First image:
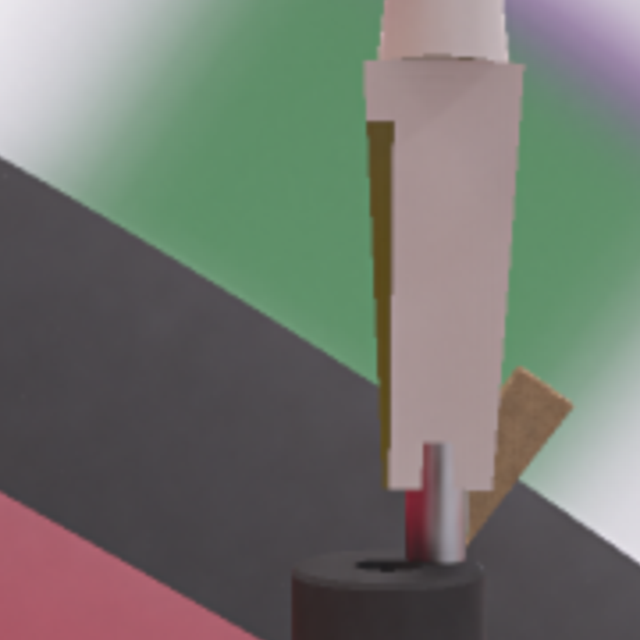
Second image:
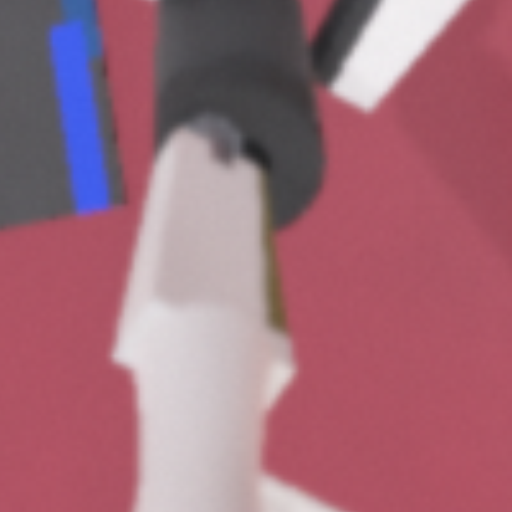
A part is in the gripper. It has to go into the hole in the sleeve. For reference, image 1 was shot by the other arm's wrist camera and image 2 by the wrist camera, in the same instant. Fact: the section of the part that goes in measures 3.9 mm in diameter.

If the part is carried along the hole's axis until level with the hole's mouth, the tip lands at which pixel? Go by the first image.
x=435, y=568

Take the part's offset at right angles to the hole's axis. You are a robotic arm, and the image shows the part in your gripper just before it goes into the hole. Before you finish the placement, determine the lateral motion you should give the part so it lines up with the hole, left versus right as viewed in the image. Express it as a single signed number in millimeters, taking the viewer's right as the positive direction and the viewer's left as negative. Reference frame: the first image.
-3.1 mm

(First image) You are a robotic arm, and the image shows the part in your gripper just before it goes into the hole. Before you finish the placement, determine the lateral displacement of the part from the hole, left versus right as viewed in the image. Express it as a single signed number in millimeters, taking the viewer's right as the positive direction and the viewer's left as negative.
+3.1 mm

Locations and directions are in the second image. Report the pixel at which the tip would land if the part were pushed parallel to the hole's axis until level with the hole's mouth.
x=210, y=135

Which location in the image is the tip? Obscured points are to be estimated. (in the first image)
x=435, y=559

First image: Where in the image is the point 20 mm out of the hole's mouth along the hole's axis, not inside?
x=388, y=258

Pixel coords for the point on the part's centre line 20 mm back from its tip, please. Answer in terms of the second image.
x=206, y=269

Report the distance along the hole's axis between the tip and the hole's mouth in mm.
0.6 mm

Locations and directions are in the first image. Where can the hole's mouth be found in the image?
x=388, y=565

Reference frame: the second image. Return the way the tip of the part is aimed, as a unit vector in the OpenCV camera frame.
[0.02, -0.63, 0.78]

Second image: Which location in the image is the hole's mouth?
x=240, y=165

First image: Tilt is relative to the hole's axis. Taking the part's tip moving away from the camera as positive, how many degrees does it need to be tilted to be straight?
2.3°

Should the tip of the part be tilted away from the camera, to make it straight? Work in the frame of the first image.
Yes

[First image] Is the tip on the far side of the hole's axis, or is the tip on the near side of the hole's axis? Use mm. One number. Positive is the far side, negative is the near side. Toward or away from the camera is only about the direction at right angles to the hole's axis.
-0.9

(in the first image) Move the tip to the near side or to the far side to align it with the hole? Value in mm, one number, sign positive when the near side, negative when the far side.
-0.9

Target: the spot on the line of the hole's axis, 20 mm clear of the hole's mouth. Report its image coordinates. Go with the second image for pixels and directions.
x=249, y=290

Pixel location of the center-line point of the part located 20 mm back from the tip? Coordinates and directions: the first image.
x=440, y=249

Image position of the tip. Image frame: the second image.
x=210, y=139
